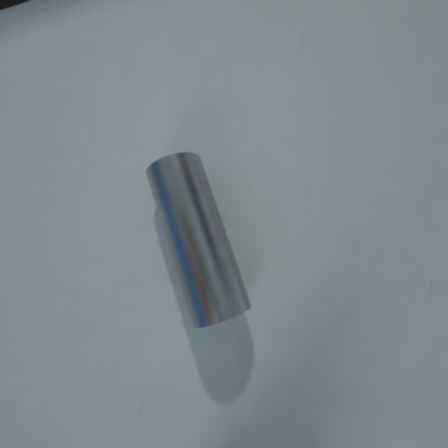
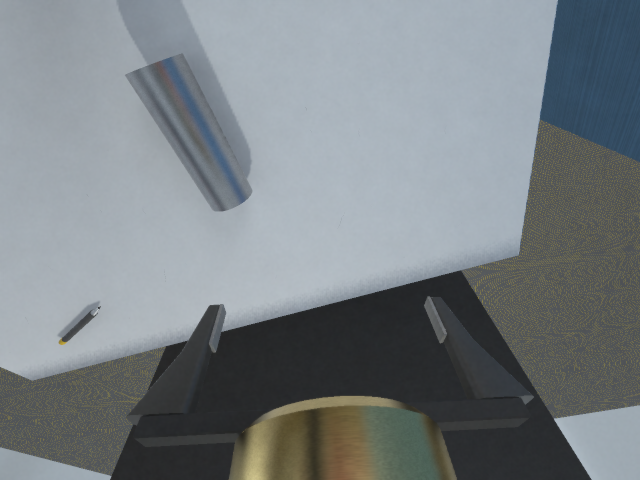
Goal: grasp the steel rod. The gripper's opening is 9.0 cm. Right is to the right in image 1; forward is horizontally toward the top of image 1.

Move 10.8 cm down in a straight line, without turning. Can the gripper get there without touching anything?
Yes.
